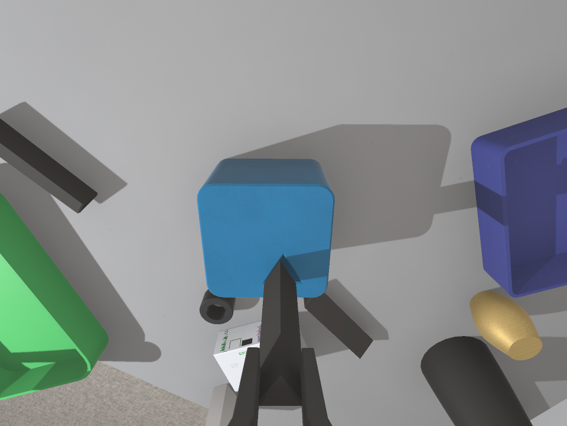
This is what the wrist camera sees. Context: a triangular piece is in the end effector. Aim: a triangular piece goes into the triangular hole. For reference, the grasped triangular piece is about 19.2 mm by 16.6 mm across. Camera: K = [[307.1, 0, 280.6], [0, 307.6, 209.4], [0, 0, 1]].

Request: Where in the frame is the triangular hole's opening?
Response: (283,273)

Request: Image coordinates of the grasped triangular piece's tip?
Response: (280,274)

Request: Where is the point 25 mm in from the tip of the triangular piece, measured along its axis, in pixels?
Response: (280,303)

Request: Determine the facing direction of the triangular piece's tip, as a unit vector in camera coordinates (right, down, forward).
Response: [0.00, -0.41, 0.91]

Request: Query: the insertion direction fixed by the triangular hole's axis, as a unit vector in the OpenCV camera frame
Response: [0.00, -0.41, 0.91]

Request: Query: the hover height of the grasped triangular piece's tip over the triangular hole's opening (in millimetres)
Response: 1 mm

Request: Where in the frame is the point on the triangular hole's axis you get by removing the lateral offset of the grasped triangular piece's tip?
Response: (283,274)

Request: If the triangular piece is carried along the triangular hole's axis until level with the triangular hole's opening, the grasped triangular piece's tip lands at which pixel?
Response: (280,273)

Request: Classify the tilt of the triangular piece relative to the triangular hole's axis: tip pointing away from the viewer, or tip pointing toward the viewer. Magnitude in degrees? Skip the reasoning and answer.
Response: 0.0°

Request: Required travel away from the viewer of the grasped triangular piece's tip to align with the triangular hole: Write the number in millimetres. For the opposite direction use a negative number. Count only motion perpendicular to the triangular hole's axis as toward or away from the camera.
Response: 0
